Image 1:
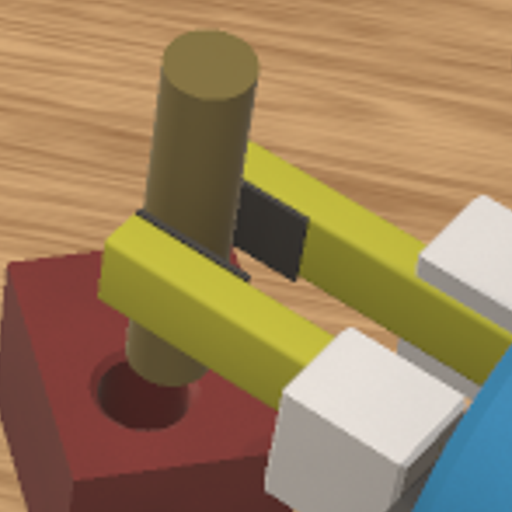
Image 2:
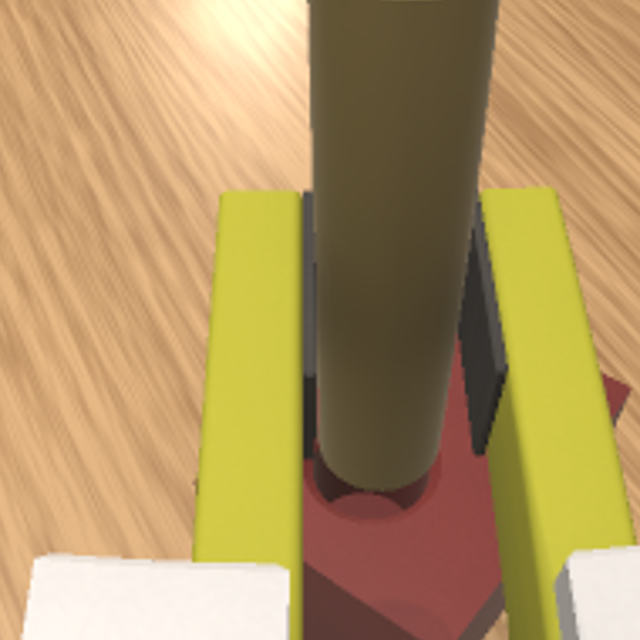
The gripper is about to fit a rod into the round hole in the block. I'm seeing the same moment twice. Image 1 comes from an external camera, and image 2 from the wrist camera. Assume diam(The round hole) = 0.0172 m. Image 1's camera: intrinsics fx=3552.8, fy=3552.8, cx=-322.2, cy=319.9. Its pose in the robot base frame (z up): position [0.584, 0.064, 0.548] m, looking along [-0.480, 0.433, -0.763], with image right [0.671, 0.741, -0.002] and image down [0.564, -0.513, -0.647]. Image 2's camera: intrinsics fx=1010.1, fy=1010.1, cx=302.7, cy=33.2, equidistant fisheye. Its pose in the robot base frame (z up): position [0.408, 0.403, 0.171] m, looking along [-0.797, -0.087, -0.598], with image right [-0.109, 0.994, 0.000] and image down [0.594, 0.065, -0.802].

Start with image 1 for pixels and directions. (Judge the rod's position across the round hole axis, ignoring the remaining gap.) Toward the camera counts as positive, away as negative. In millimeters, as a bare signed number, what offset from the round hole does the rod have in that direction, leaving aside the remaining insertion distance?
1.9
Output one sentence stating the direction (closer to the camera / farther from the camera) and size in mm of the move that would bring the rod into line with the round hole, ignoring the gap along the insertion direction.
Move it 1.9 mm farther from the camera.
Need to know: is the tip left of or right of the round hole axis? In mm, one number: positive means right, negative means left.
3.4
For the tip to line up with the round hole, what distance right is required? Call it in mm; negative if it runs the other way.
-3.4
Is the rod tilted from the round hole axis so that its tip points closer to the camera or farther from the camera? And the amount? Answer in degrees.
Farther, 1 deg
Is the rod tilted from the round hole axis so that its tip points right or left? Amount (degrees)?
Right, 1 deg
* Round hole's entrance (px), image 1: [144, 389]
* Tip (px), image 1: [169, 351]
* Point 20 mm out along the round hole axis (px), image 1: [155, 319]
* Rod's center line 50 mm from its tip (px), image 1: [196, 167]
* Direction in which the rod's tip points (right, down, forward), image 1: [0.02, 0.63, 0.77]
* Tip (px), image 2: [379, 438]
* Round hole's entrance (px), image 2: [372, 463]
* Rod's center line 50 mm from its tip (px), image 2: [395, 172]
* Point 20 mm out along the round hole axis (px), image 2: [380, 389]
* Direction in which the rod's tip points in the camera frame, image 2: [0.02, 0.80, 0.60]
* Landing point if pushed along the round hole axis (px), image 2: [373, 486]
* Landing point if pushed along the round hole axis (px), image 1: [162, 399]
